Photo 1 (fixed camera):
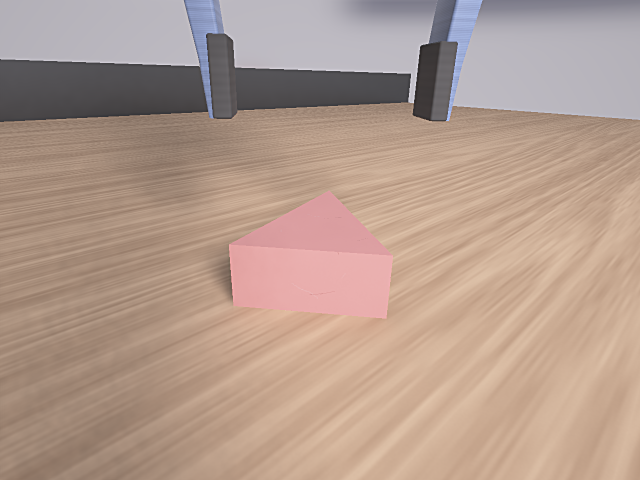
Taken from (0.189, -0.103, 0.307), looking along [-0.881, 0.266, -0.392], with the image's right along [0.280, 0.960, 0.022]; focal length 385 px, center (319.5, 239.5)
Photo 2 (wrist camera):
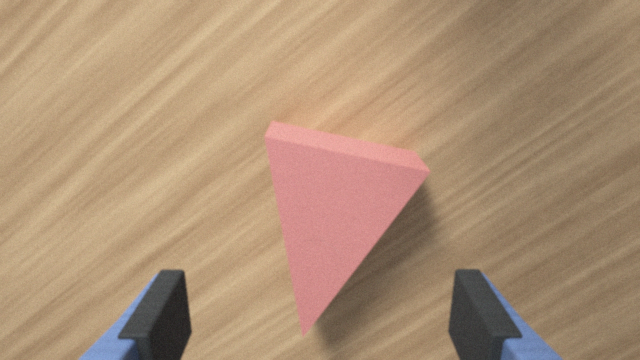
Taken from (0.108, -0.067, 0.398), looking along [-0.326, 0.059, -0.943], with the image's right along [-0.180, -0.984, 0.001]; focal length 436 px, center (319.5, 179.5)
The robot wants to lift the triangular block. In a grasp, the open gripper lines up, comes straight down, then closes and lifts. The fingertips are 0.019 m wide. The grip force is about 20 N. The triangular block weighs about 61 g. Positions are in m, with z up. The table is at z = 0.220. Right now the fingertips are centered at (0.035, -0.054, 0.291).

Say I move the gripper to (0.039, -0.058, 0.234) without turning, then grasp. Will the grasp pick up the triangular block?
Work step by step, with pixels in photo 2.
Open fingertips: (236, 207) and (420, 206)
Their height above the table: 0.014 m
Way in: clear.
The fingers overlap it by 0.013 m from their tips.
Width at the pads: 0.048 m
Once gripped, the pads press on it about 20° from head-on.
Weight: about 61 g
Center of mass: (330, 208), 0.003 m horizontally from the middle of where it's gripped
The pads can hold that.
Answer: Yes

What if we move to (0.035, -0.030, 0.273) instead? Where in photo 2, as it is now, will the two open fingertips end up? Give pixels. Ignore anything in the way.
(135, 279) and (362, 279)

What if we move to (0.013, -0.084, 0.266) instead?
(309, 297) and (521, 296)

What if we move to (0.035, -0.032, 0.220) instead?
(186, 214) and (355, 213)

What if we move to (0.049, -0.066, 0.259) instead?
(238, 207) and (456, 206)

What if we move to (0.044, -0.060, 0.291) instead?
(201, 271) and (470, 270)

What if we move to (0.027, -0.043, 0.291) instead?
(162, 330) and (417, 329)

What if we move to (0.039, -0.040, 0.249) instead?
(182, 230) and (381, 230)
